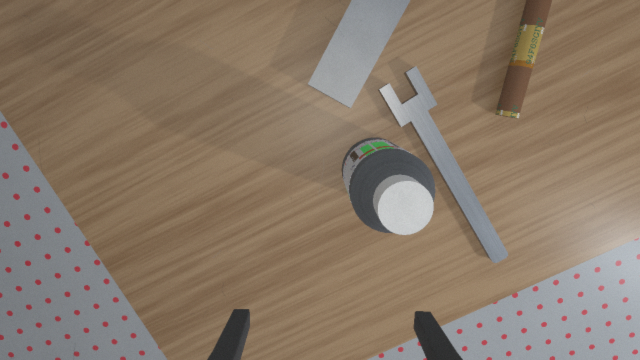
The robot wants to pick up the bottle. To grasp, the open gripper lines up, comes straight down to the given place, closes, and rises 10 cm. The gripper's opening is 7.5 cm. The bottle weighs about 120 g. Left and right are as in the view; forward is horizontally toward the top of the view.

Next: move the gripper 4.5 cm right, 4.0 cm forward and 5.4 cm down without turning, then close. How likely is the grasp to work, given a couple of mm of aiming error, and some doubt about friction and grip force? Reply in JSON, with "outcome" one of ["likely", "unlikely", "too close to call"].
{"outcome": "likely"}

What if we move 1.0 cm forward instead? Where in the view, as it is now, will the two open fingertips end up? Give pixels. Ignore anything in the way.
(248, 297) and (415, 300)

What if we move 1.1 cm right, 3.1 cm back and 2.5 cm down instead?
(279, 344) and (419, 346)

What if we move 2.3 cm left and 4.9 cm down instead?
(224, 271) and (353, 272)

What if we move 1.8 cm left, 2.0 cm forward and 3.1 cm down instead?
(224, 251) and (367, 253)
